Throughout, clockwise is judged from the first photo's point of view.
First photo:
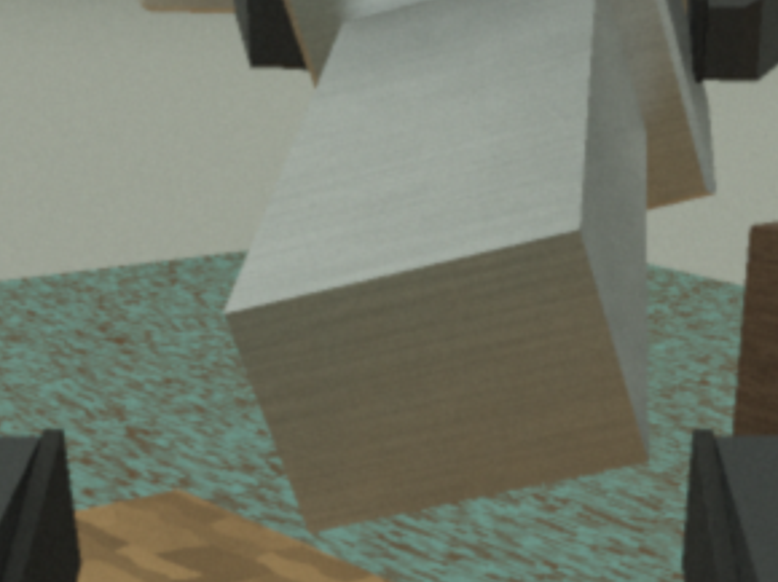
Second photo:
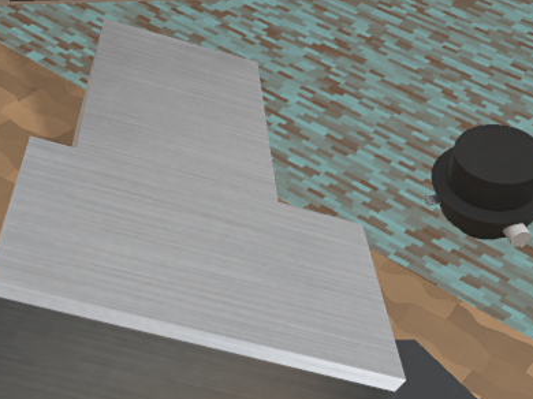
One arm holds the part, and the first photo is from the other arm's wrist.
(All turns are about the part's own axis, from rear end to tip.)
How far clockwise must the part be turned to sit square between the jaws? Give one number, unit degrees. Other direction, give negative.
+17
